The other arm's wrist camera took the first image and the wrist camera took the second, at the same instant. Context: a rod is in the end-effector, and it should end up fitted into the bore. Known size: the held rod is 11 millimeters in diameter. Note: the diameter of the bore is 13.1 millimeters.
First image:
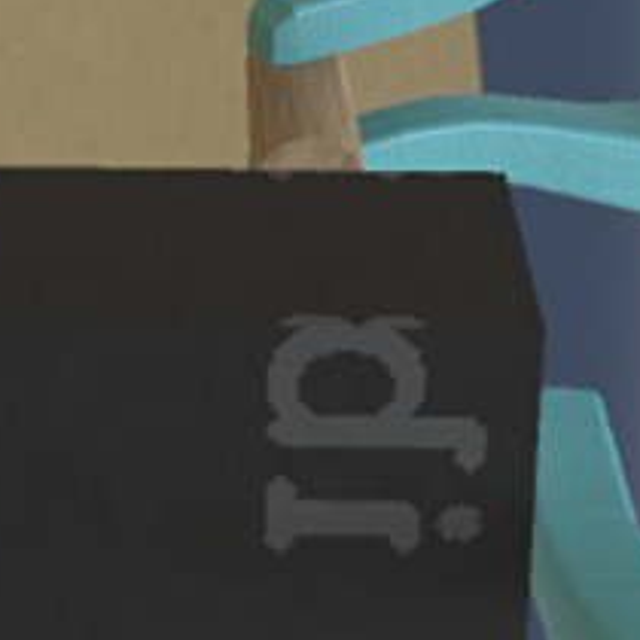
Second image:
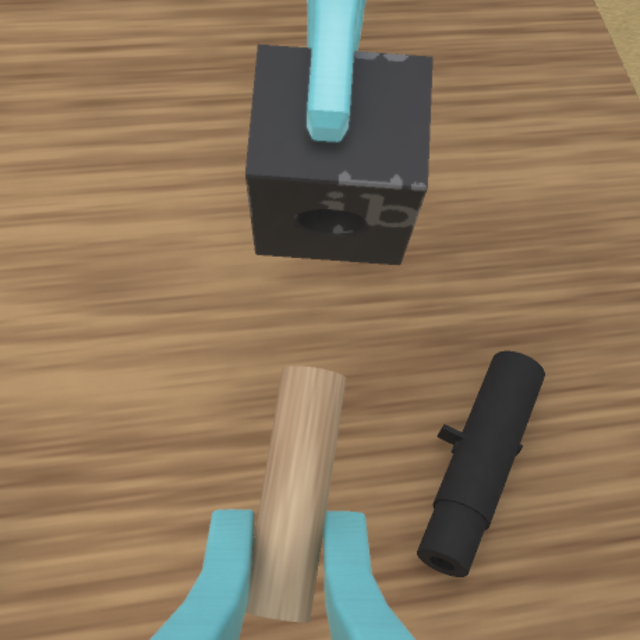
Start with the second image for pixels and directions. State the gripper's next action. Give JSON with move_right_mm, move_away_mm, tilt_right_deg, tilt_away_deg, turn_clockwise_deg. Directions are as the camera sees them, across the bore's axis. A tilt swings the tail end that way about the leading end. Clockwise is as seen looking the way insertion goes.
{"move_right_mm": 1.1, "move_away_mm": 4.7, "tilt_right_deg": 5, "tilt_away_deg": -1, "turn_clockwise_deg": 0}
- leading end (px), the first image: (310, 193)
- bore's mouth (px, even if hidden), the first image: (259, 340)
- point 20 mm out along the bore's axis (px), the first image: (260, 226)
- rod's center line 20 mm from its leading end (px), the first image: (301, 123)
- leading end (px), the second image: (314, 373)
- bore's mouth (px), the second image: (331, 223)
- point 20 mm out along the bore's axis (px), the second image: (323, 328)
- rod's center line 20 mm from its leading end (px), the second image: (295, 491)
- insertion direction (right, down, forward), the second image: [0.07, -0.96, 0.28]
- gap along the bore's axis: 29.1 mm
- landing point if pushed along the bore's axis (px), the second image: (325, 213)
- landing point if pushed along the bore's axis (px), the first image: (317, 353)
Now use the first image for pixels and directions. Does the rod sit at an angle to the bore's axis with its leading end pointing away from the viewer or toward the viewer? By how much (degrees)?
5 deg toward
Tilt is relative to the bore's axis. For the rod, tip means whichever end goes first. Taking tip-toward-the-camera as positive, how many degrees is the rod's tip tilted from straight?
5 degrees
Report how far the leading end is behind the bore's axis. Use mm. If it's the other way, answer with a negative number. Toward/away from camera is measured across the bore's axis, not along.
1.3
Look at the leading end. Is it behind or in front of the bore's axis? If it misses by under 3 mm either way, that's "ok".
ok
